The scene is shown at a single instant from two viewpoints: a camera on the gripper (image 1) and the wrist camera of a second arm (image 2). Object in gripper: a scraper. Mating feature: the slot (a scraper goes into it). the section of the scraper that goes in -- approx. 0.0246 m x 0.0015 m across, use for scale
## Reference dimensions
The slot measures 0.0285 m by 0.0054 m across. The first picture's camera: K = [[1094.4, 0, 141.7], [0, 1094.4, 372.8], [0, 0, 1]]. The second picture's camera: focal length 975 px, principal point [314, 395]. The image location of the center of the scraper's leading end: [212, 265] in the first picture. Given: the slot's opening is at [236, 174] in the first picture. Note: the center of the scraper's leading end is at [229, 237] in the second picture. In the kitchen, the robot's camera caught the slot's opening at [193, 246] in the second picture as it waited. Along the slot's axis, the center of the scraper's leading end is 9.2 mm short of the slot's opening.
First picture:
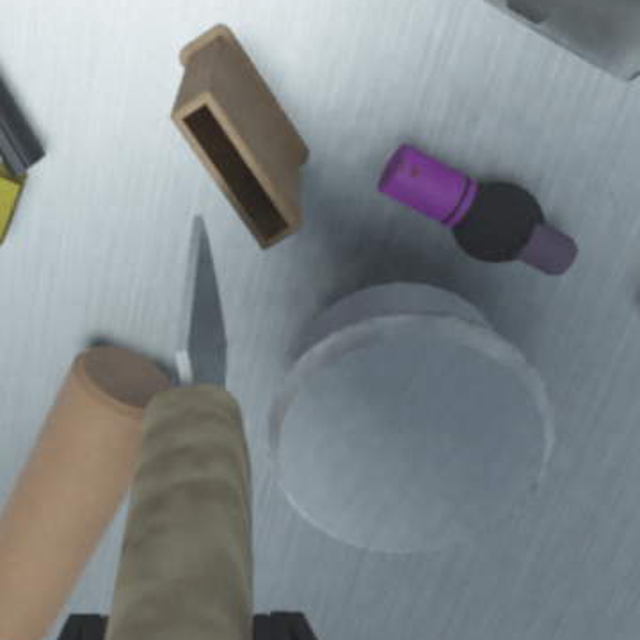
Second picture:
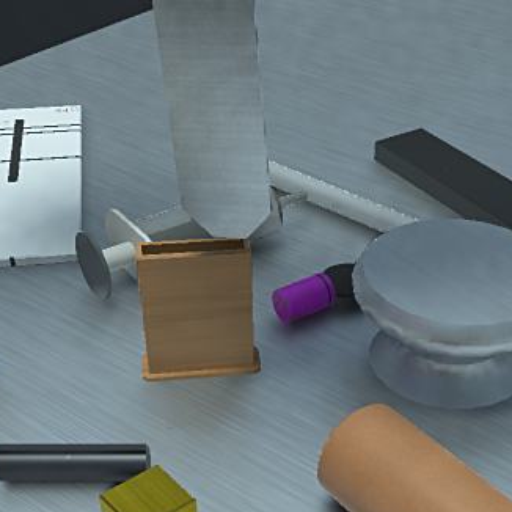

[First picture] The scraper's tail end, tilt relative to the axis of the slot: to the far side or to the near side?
near side
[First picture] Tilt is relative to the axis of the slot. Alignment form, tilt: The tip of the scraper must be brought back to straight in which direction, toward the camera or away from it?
The tip must be brought back 6° toward the camera.
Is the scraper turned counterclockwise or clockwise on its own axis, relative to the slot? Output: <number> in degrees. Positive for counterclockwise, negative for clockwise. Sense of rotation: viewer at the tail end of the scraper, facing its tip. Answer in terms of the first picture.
-23
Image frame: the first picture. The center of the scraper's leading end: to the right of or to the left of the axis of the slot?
left
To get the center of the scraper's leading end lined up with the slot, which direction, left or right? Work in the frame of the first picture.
right
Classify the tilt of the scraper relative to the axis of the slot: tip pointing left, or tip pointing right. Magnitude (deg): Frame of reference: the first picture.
left, 1°
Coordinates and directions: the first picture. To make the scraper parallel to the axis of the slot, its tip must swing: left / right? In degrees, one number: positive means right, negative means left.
+1
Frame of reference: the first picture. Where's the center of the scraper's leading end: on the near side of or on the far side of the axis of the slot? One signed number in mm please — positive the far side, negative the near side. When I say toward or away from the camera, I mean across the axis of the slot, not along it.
+14.7
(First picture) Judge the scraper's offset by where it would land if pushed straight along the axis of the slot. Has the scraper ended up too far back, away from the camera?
Yes
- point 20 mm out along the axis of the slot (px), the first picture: [231, 216]
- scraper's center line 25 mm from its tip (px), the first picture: [208, 317]
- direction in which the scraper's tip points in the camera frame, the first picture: [0.08, -0.43, 0.90]
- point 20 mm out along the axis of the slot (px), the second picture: [188, 182]
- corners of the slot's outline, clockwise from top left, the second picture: [141, 245], [243, 238], [244, 248], [141, 255]
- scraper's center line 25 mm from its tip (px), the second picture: [219, 146]
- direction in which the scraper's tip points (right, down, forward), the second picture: [0.05, 0.81, 0.58]
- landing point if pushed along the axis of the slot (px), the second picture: [231, 266]
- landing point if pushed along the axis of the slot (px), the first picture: [214, 245]
